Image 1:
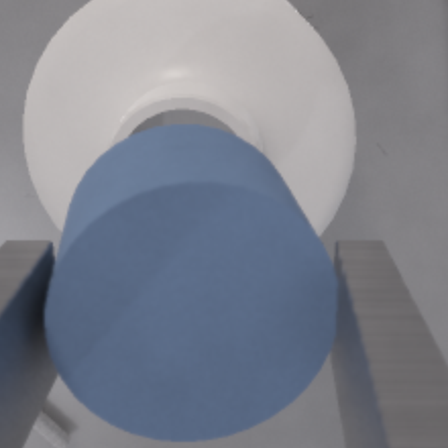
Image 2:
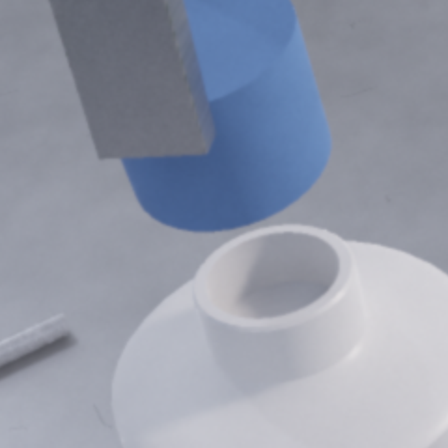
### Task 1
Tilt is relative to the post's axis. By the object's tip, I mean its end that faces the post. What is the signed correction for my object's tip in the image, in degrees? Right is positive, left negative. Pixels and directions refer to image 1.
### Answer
8°
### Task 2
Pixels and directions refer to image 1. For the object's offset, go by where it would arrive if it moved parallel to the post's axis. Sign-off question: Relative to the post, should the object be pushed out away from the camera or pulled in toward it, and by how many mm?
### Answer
In toward the camera, 1.3 mm
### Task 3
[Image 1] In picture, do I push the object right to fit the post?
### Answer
No
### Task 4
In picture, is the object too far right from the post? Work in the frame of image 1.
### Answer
Yes
